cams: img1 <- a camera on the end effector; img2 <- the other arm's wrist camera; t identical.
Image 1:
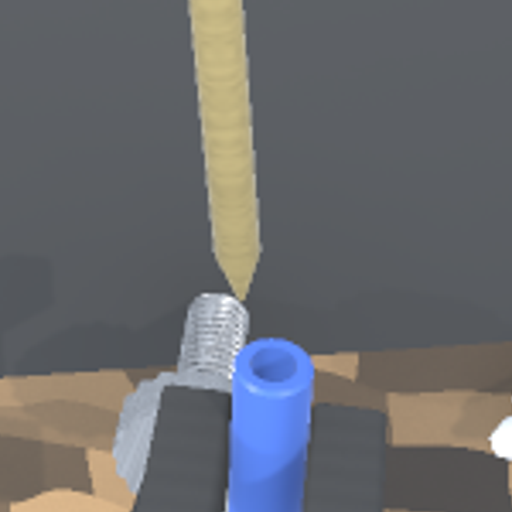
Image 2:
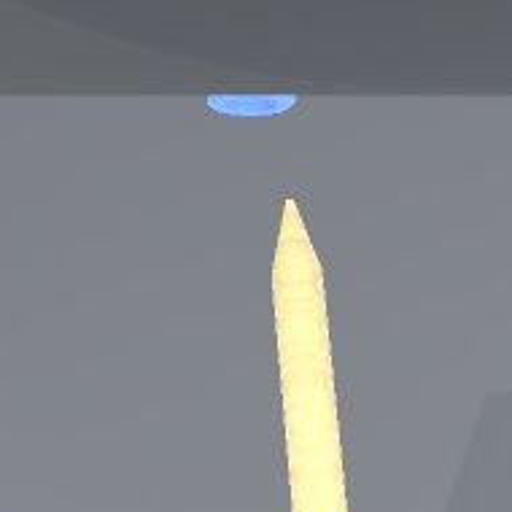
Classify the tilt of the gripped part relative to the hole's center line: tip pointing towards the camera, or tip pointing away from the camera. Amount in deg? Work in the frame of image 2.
Away, 4.4 degrees
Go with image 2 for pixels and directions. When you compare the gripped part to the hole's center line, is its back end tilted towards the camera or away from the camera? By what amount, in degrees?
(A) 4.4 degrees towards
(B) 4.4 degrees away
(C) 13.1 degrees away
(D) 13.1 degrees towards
A
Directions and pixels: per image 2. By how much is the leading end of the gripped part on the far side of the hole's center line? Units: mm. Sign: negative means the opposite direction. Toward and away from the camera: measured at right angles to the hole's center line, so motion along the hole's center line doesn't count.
0
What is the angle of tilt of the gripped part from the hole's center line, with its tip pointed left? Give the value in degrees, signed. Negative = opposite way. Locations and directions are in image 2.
+4.7
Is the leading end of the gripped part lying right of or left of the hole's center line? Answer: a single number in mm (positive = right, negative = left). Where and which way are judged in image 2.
+3
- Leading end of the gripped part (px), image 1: [241, 298]
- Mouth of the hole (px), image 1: [273, 364]
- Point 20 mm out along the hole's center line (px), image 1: [282, 200]
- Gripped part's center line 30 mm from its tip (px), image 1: [218, 36]
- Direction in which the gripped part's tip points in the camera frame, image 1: [0.10, 0.81, 0.58]
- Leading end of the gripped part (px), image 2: [289, 199]
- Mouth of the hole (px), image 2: [251, 105]
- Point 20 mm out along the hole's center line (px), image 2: [251, 339]
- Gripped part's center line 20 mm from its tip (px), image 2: [313, 444]
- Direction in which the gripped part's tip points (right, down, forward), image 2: [-0.08, -0.95, 0.31]
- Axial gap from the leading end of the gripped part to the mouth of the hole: 8 mm
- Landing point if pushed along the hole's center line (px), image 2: [288, 103]
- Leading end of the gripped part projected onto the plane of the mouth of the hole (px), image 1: [238, 364]
